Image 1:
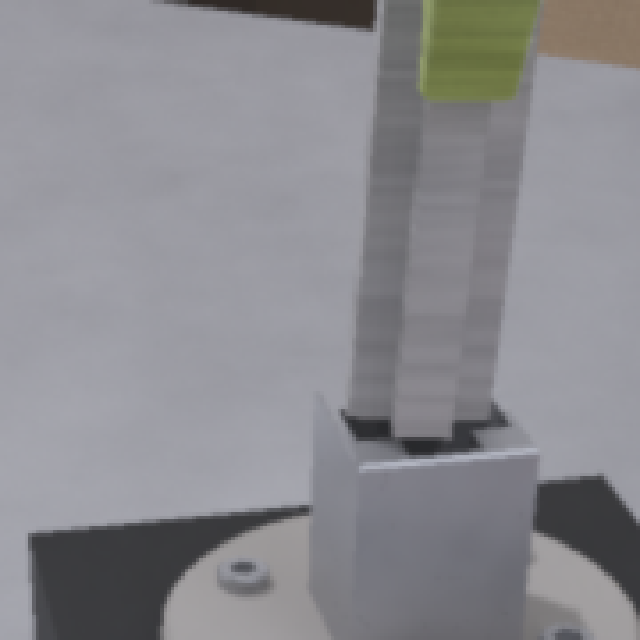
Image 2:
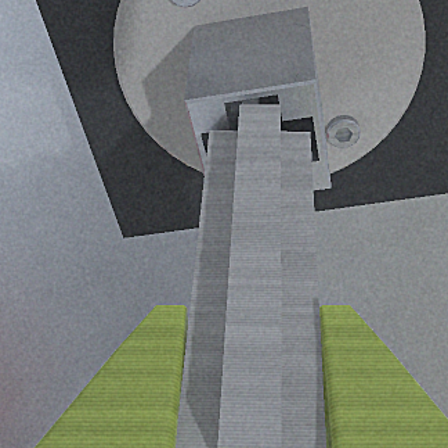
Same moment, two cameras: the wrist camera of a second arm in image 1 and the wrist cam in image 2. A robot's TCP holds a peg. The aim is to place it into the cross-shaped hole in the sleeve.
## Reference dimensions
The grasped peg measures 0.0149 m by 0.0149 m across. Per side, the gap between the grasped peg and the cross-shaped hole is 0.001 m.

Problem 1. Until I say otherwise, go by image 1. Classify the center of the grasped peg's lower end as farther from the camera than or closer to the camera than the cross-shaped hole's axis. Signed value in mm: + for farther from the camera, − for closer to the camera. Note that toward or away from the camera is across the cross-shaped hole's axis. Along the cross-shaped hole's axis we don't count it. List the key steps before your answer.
Image 1: leading end at (415,405), cross-shaped hole at (424,418)
Image 2: leading end at (259,147), cross-shaped hole at (260,147)
Let g be the gap along the axis, d the offset away from image 1's camera, and s the offset to the right in image 1
s ≈ -1.0 mm
In image 1 it looks 1.3 mm out along the axis: 0.9 g + 0.43 d = 1.3
In image 2 it looks -0.1 mm across the axis (right is positive): 0.99 d - 0.13 s = -0.1
Solving: g = 1.6 mm, d = -0.2 mm
=> -0.2
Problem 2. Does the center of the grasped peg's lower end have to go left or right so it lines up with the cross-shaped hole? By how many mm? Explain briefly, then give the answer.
Leading end at (415,405), cross-shaped hole at (424,418)
Gap along the axis ≈ 1.5 mm
Pushed straight in, it lands at (415,418)
Its miss has a component of 9.2 px left
Scale that way ≈ 9.44 px/mm
Offset = 9.2 / 9.44 = 1.0 mm
=> right, 1.0 mm
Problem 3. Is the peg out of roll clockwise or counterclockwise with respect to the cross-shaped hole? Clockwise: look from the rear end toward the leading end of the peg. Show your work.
Across its leading end, its midline runs from (345,404) to (485,407)
Matched to the cross-shaped hole, that would run from (347,409) to (483,401)
So it's rolled about 10° clockwise
=> clockwise
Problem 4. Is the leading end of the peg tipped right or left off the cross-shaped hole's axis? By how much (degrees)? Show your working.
Leading end at (415,405)
30 mm back along its center line: (446,125)
If it were straight, that would be at (433,123)
The difference has a component of 13.1 px right
At about 10.29 px/mm, that's 13.1 / 10.29 = 1.3 mm
Its rear end leans asin(1.3 / 30) = 2° that way, so its leading end points left
=> left, 2°
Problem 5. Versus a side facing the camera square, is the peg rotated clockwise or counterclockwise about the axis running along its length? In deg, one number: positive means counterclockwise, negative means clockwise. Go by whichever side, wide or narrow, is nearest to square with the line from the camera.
+8
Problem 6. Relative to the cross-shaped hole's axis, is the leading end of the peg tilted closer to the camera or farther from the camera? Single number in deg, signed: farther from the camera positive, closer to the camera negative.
+1
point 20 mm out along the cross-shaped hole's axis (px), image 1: (435,236)
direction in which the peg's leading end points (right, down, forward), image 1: [-0.01, 0.79, 0.61]
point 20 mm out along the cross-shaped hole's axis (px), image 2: (260,230)
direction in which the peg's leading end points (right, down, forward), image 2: [0.02, -0.68, 0.73]
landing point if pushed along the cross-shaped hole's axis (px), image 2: (259,141)
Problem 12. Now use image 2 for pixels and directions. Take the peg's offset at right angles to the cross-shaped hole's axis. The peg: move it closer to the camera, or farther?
Farther
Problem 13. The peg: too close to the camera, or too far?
Too close
